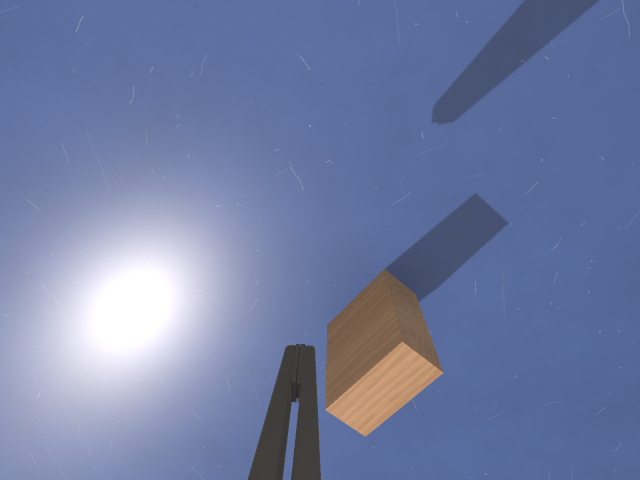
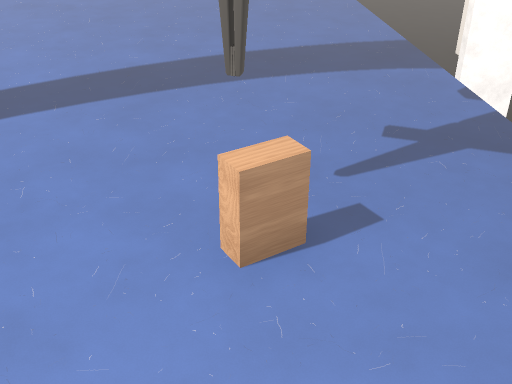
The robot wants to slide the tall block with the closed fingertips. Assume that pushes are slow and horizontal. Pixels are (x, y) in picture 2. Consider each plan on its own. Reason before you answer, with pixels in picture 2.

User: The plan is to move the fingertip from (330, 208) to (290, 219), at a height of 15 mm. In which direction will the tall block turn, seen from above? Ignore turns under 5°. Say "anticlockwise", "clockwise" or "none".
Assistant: Center of mass: (264, 201)
The line of the push goes through the center of mass.
That leaves almost no lever to turn it.
Answer: none

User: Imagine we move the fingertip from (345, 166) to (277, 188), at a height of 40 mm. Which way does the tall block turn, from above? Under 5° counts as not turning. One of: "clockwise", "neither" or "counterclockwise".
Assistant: Center of mass: (264, 201)
The line of the push goes through the center of mass.
That leaves almost no lever to turn it.
Answer: neither
